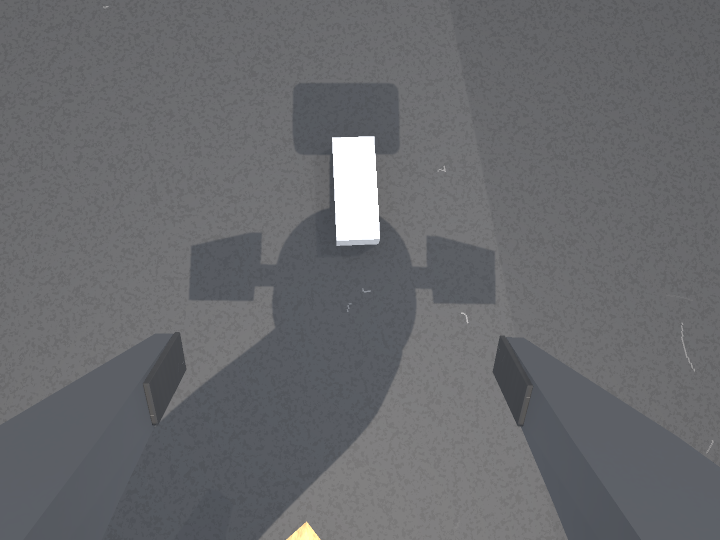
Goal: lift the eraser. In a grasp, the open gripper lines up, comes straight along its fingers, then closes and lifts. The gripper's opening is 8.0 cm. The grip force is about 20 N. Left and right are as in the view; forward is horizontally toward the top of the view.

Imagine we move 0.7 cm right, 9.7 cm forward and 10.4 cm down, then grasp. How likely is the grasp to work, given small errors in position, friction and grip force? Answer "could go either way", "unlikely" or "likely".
likely

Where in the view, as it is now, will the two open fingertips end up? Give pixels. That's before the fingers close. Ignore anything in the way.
[280, 157] and [432, 161]

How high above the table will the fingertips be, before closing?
0.7 cm
